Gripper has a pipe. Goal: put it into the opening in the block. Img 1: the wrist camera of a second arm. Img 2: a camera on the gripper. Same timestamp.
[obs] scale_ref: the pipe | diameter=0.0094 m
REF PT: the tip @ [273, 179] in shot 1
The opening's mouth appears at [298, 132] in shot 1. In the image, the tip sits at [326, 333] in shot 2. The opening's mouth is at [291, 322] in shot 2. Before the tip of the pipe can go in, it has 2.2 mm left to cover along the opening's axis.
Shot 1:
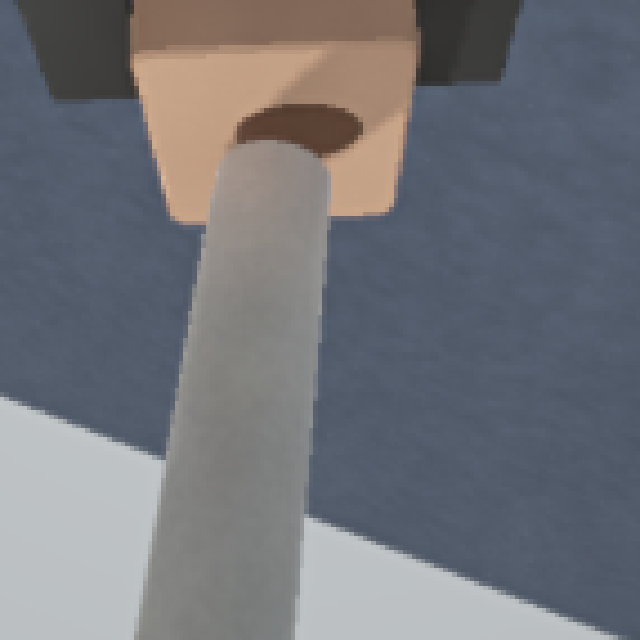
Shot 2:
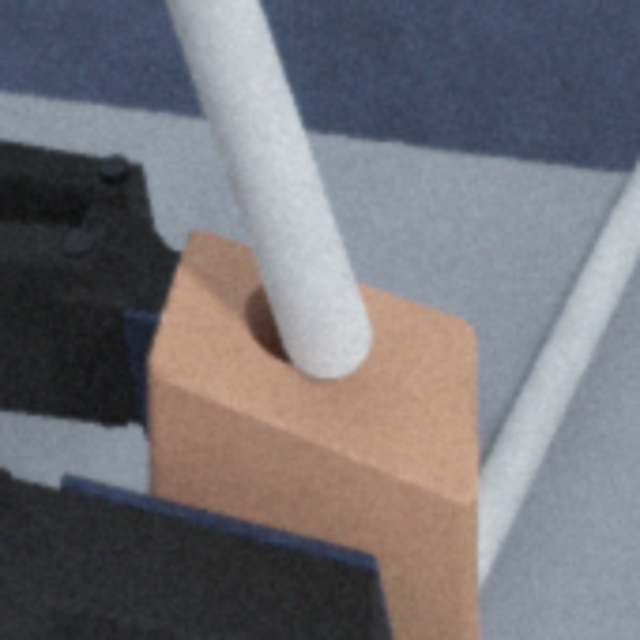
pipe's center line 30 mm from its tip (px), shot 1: [225, 555]
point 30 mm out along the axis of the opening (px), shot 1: [320, 549]
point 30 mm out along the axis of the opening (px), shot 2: [289, 53]
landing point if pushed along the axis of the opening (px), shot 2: [326, 353]
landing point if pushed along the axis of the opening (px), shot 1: [272, 154]

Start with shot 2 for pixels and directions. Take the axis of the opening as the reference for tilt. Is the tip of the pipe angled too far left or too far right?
Too far right

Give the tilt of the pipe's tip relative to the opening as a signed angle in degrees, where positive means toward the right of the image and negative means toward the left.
+18°

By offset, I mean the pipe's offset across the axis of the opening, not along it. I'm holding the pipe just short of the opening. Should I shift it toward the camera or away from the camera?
I should shift it away from the camera.

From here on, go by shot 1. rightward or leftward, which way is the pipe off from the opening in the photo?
leftward

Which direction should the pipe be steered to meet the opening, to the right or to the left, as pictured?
It should be steered to the right.
